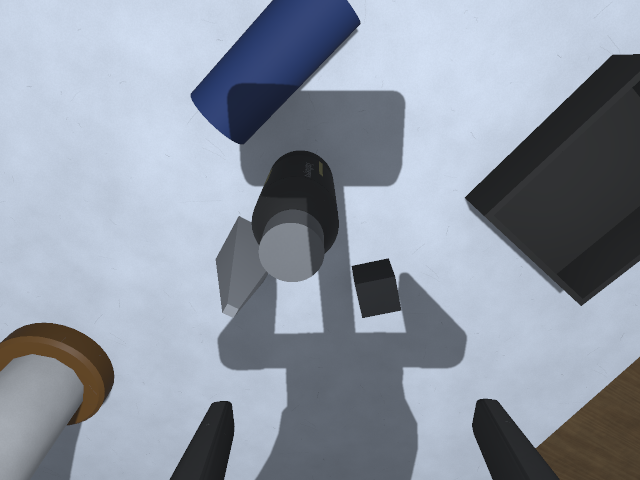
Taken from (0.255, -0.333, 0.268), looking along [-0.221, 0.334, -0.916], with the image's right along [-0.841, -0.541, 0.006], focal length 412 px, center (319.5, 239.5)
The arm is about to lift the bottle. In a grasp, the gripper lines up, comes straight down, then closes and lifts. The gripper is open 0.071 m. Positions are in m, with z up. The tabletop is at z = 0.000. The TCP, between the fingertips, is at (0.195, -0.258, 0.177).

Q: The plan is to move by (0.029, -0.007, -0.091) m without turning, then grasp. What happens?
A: It's held firmly, and lifts cleanly.

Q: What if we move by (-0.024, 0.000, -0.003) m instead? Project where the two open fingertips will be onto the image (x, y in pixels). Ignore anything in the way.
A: (301, 439) and (528, 437)

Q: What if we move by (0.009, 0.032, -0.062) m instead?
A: (207, 343) and (363, 342)
